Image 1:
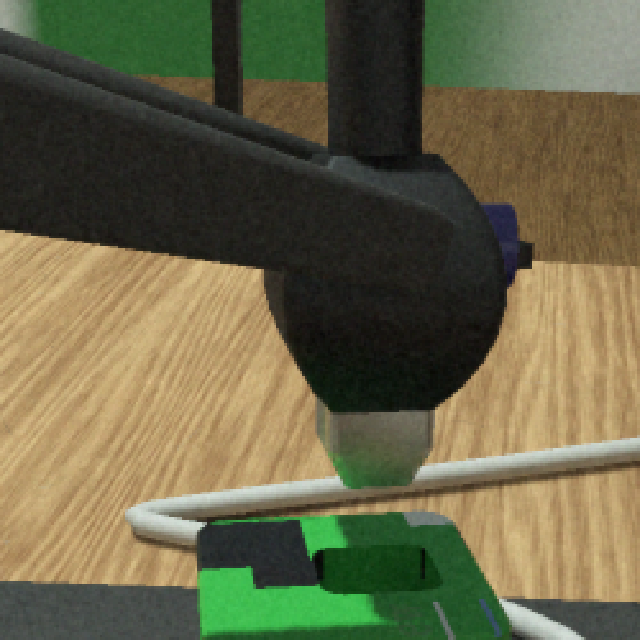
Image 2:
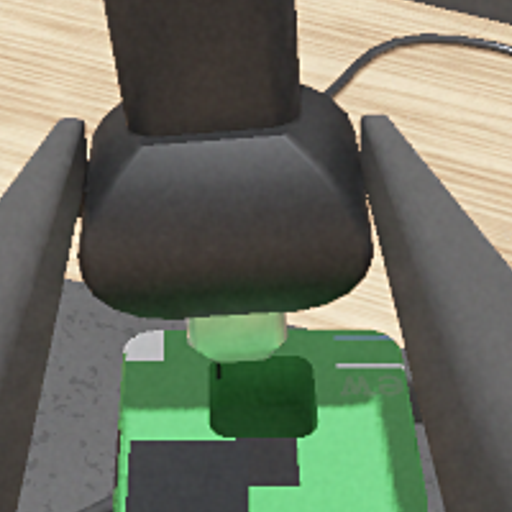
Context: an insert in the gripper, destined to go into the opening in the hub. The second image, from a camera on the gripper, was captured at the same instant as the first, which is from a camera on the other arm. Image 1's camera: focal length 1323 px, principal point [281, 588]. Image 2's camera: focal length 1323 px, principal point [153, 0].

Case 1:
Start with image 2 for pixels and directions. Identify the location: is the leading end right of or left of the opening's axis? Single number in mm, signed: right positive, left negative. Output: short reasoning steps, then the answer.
Leading end at [240, 339], opening at [261, 395]
Gap along the axis ≈ 8.8 mm
Pushed straight in, it lands at [240, 395]
Its miss has a component of 21.1 px left
Scale that way ≈ 8.72 px/mm
Offset = 21.1 / 8.72 = 2.4 mm
Answer: -2.4
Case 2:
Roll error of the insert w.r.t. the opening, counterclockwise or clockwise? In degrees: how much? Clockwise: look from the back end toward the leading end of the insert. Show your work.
Across its leading end, its midline runs from [210, 341] to [269, 337]
Matched to the opening, that would run from [210, 341] to [269, 337]
So it's rolled about 0°
Answer: 0°
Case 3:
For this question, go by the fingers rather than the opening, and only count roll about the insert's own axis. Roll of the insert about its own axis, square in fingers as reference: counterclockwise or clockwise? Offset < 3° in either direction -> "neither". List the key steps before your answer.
Across its leading end, its midline runs from [210, 341] to [269, 337]
Square in the fingers, that would run from [210, 341] to [269, 337]
So it's rolled about 0°
Answer: neither
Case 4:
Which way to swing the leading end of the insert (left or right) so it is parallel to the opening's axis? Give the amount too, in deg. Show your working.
Leading end at [240, 339]
30 mm back along its center line: [214, 122]
If it were straight, that would be at [237, 120]
The difference has a component of 23.8 px left
At about 9.99 px/mm, that's 23.8 / 9.99 = 2.4 mm
Its back end leans asin(2.4 / 30) = 5° that way, so its leading end points right
Answer: 5° left
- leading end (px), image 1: [373, 479]
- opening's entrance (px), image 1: [375, 568]
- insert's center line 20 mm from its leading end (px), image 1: [373, 278]
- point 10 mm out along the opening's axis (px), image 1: [376, 475]
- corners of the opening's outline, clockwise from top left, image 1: [309, 548], [424, 543], [447, 589], [322, 595]
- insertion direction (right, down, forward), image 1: [0.02, 0.91, 0.40]
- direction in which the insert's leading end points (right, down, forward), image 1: [0.03, 0.94, 0.33]
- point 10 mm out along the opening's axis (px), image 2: [262, 331]
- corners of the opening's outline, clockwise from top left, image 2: [208, 356], [311, 355], [319, 437], [208, 438]
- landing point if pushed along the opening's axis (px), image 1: [373, 559]
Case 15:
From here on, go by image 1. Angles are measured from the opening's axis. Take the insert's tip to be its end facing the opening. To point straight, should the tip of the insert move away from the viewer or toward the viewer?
away
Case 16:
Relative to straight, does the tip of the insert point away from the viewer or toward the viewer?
toward
